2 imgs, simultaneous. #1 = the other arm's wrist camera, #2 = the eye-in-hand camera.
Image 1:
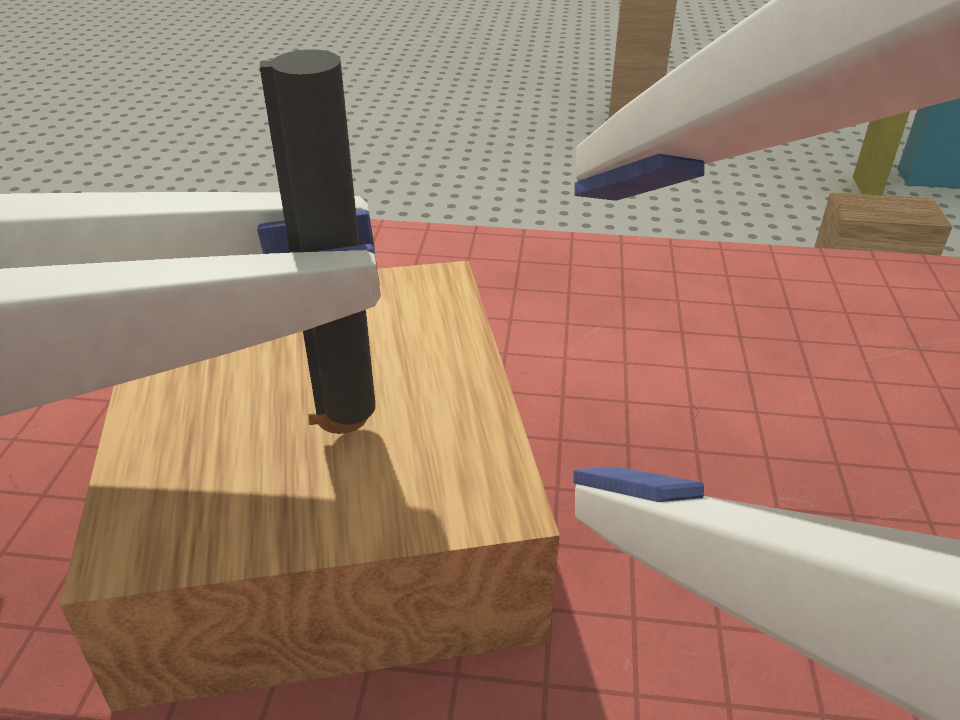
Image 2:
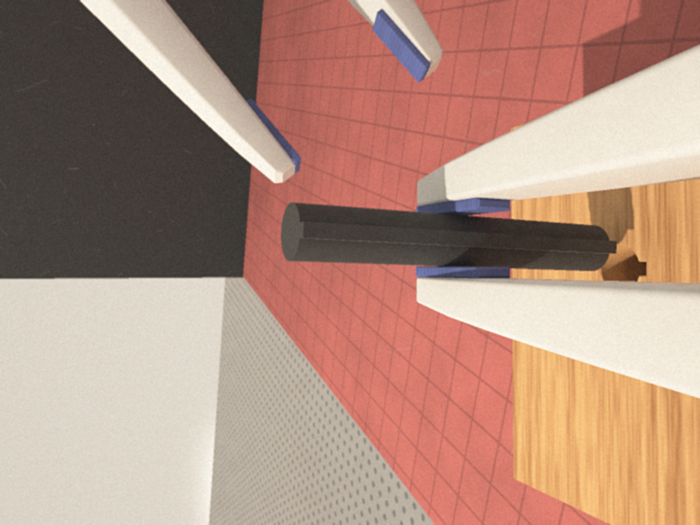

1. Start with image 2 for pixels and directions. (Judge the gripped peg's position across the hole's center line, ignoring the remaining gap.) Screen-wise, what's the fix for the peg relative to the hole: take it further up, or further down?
Take it further down on the screen.
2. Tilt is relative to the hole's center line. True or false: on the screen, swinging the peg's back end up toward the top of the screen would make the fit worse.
True
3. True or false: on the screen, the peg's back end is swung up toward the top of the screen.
True
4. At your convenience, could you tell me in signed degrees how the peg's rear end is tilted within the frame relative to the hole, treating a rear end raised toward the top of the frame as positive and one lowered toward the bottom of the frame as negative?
+2°
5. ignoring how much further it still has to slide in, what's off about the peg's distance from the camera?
it's too far
